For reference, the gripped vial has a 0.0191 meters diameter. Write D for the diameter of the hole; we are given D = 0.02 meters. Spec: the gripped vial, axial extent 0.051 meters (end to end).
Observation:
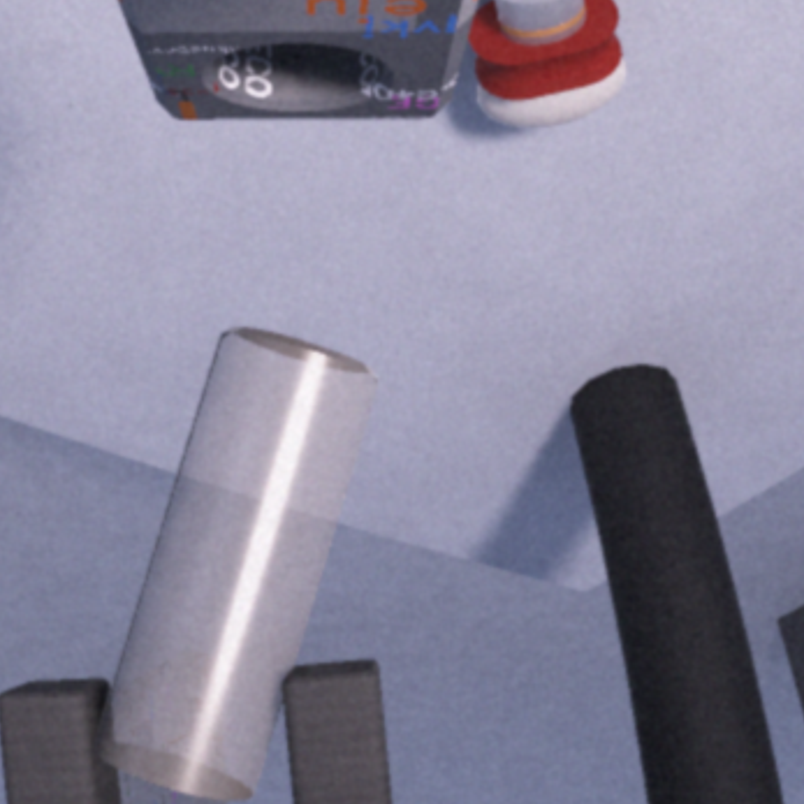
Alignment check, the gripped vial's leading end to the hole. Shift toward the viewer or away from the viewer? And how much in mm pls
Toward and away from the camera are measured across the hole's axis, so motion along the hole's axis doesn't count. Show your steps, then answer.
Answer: Leading end at [301, 350], hole at [297, 79]
Gap along the axis ≈ 30.1 mm
Pushed straight in, it lands at [301, 103]
Its miss has a component of 24.2 px away from the viewer
Scale that way ≈ 2.91 px/mm
Offset = 24.2 / 2.91 = 8.3 mm
Answer: 8.3 mm toward
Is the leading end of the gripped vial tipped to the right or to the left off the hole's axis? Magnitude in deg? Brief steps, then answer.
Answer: Leading end at [301, 350]
50 mm back along its center line: [175, 763]
If it were straight, that would be at [302, 783]
The difference has a component of 127.2 px to the left
At about 8.84 px/mm, that's 127.2 / 8.84 = 14.4 mm
Its back end leans asin(14.4 / 50) = 17° that way, so its leading end points to the right
Answer: 17° right
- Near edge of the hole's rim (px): [297, 47]
